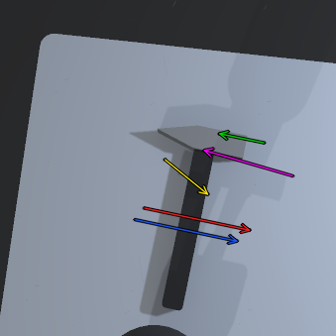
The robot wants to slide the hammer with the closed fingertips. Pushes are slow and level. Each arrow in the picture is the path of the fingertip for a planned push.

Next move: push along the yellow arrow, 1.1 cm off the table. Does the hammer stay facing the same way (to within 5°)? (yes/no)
no
